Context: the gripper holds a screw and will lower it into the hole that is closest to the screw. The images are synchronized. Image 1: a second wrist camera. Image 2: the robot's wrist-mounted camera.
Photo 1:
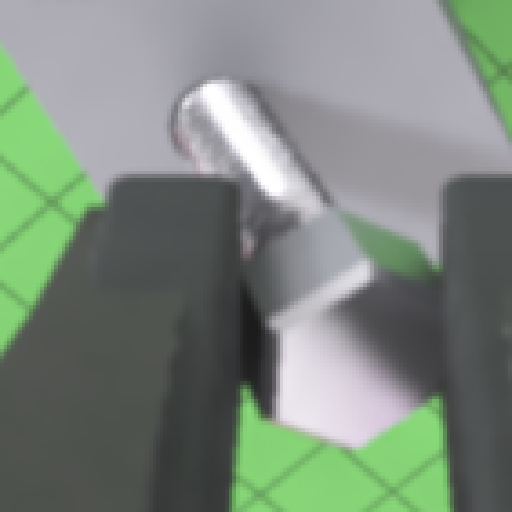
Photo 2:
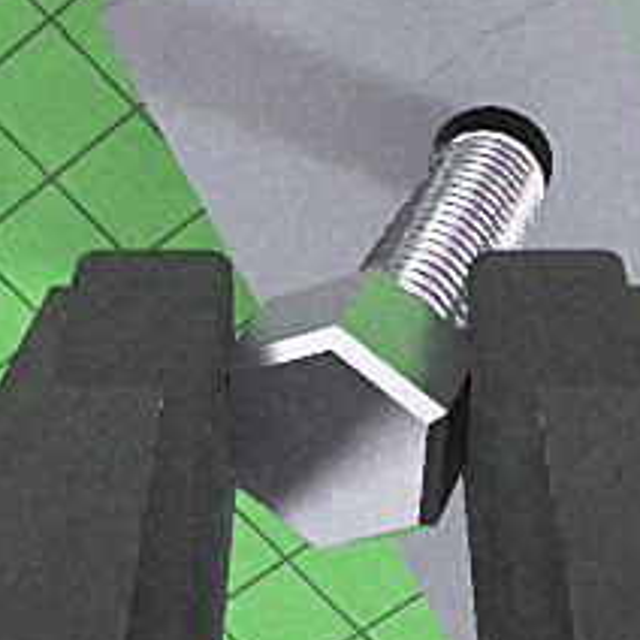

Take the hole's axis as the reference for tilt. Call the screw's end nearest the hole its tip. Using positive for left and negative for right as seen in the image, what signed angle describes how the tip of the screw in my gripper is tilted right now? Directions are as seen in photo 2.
-12°
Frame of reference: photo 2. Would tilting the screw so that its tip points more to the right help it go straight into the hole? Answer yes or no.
no
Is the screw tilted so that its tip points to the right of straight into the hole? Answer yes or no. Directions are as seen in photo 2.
yes
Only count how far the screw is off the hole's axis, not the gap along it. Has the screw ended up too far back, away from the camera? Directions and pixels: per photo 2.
Yes
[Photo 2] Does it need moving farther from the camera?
No.
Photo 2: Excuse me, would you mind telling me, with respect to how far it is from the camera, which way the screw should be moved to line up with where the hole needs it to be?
Nearer the camera
